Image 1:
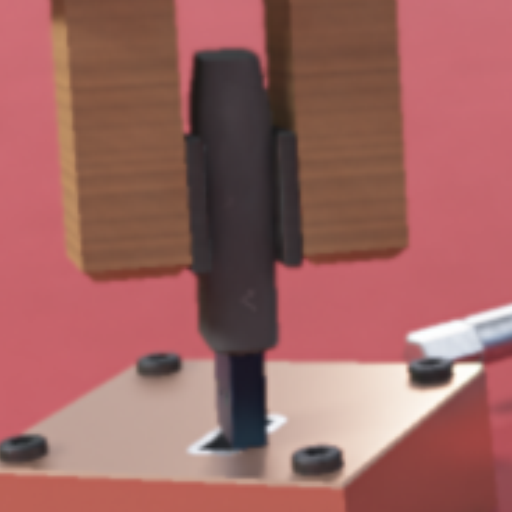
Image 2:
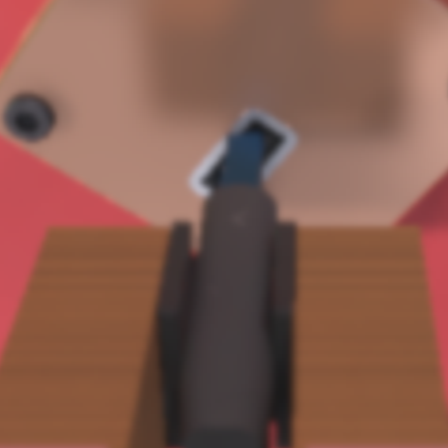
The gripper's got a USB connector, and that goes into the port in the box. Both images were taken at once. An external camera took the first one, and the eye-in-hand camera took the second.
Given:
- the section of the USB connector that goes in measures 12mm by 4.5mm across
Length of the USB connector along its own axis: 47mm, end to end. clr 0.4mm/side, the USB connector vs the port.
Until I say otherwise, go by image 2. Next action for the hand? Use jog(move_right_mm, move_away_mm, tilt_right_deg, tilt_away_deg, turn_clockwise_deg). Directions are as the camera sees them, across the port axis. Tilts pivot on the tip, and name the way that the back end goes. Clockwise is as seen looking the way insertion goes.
jog(-0.7, -1.4, -4, 1, 36)
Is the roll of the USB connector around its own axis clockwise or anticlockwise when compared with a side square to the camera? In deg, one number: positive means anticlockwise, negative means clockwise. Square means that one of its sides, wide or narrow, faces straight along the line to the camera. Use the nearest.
5
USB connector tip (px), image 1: [242, 435]
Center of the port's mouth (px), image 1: [237, 435]
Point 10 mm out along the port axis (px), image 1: [228, 357]
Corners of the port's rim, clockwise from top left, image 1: [195, 450], [240, 418], [278, 419], [234, 452]
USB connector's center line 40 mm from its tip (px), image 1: [228, 113]
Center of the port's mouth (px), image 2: [242, 161]
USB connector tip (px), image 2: [246, 172]
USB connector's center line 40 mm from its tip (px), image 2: [227, 411]
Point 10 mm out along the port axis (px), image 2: [232, 208]
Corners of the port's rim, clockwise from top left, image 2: [254, 115], [289, 138], [231, 204], [197, 183]
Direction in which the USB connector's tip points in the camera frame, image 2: [0.00, -0.55, 0.84]
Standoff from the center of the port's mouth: 0.3 mm
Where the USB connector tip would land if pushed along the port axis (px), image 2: [246, 170]
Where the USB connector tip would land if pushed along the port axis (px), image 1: [242, 437]
